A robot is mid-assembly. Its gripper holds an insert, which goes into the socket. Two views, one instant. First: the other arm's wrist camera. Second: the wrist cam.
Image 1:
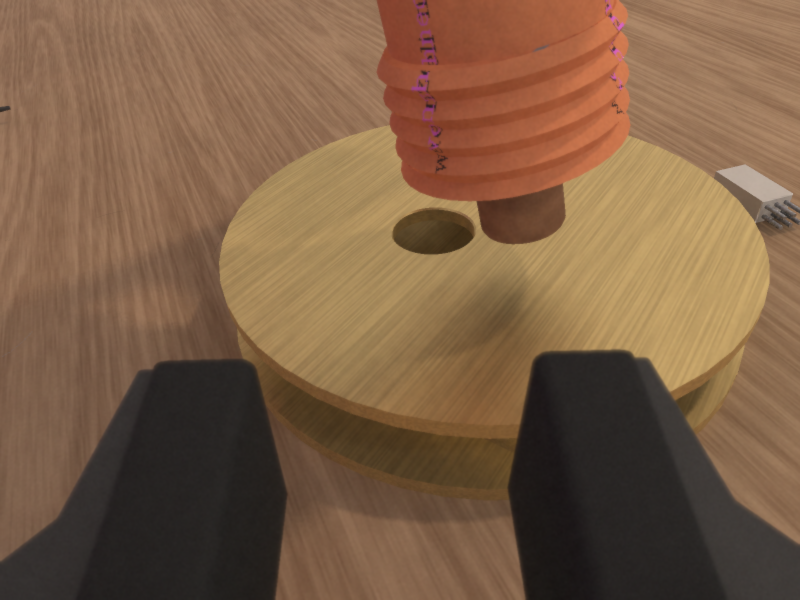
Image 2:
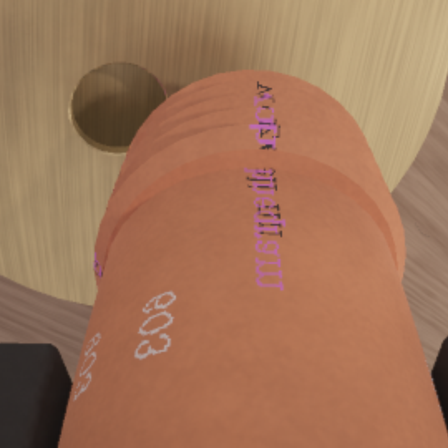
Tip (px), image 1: (523, 222)
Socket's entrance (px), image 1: (433, 229)
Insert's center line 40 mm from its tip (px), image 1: (498, 39)
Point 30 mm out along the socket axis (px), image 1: (429, 119)
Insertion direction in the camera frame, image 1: [0.06, 0.77, 0.63]
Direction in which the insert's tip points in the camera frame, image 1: [0.23, 0.79, 0.57]
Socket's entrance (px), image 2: (118, 110)
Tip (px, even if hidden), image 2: (246, 154)
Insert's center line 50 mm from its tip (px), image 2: (250, 334)
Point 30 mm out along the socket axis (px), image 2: (113, 173)
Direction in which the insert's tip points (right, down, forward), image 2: [-0.02, -0.68, 0.73]
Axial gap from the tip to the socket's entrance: 12.8 mm
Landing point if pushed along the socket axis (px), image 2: (236, 130)
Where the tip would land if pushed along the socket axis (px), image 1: (519, 268)

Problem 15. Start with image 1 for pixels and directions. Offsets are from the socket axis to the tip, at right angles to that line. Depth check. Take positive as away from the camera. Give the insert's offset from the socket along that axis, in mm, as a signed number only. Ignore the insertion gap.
-16.3

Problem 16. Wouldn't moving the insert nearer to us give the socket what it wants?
No

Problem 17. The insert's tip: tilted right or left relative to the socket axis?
Right

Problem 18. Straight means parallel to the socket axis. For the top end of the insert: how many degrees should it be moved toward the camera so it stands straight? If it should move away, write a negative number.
+2.2°
